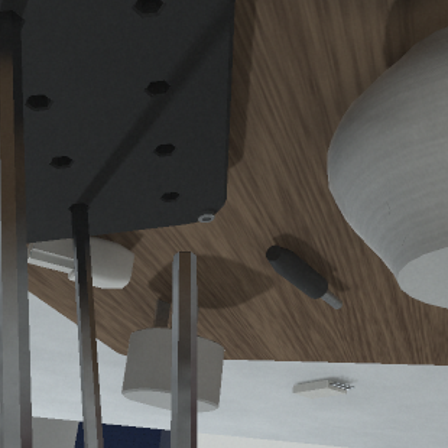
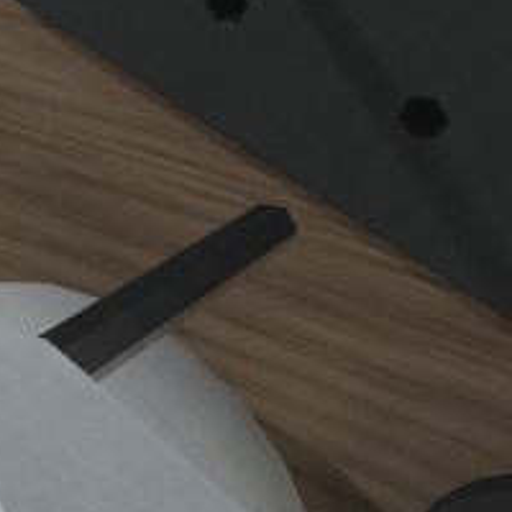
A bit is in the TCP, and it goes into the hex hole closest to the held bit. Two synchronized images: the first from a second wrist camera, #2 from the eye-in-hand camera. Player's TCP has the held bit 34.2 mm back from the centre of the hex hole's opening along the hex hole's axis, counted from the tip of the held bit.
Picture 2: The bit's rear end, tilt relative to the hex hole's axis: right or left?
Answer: Right
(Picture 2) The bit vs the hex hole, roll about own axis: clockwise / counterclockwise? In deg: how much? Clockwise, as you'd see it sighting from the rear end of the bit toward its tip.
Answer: Clockwise, 2 deg
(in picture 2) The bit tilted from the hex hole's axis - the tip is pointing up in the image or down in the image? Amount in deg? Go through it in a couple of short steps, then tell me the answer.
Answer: Tip at [273, 225]
30 mm back along its center line: [120, 325]
If it were straight, that would be at [97, 366]
The difference has a component of 46.4 px up in the image
At about 13.6 px/mm, that's 46.4 / 13.6 = 3.4 mm
Its rear end leans asin(3.4 / 30) = 7° that way, so its tip points down in the image
So: Down, 7 deg
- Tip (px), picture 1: [185, 254]
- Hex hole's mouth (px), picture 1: [158, 89]
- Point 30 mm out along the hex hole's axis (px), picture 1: [175, 231]
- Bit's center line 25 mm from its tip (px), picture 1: [184, 400]
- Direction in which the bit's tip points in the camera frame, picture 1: [0.00, -0.92, 0.40]
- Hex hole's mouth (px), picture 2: [420, 119]
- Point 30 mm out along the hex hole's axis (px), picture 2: [310, 208]
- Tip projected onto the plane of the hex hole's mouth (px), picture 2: [405, 121]
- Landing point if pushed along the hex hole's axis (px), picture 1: [164, 91]
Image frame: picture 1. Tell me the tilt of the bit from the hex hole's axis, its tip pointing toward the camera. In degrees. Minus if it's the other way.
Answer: 0
